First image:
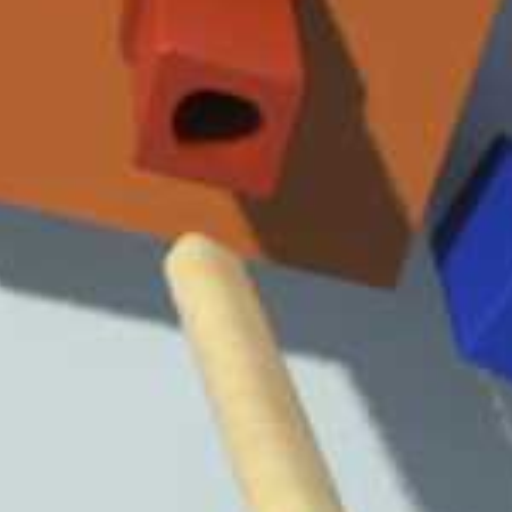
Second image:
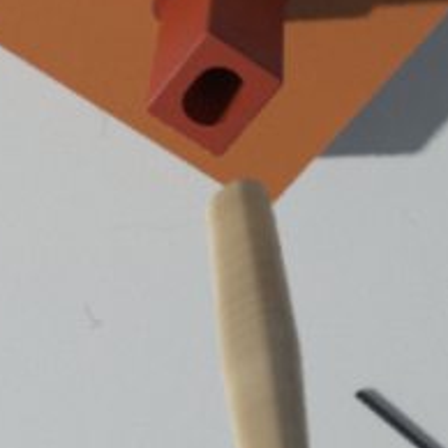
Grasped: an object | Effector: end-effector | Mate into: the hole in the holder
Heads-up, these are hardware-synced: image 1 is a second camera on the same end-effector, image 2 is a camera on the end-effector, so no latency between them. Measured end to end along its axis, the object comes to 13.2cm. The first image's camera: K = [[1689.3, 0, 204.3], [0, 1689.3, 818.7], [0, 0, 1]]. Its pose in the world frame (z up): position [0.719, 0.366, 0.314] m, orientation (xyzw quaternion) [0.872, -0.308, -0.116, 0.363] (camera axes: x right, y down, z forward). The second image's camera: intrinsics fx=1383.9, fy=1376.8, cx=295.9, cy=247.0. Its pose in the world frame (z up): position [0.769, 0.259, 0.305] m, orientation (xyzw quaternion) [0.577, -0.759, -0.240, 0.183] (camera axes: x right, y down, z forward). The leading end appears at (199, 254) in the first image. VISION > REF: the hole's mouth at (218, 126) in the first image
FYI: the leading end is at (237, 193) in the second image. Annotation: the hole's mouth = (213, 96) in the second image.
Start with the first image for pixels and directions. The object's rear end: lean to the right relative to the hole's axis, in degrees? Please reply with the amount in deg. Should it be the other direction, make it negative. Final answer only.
9

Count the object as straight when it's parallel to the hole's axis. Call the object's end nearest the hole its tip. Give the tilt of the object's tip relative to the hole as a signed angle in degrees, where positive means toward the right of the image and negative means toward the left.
-9°

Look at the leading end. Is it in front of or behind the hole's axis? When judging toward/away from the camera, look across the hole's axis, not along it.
Behind

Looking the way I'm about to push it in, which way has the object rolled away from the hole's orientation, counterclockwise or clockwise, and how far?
Clockwise, 21°.

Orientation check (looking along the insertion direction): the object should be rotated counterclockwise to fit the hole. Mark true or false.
True

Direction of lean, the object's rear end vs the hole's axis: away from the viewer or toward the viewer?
Away
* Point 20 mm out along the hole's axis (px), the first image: (223, 203)
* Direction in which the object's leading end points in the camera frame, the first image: [-0.19, -0.72, 0.67]
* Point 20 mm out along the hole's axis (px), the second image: (206, 165)
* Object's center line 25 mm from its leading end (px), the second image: (249, 275)
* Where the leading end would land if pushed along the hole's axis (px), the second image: (241, 122)
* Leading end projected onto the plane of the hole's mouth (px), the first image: (196, 174)
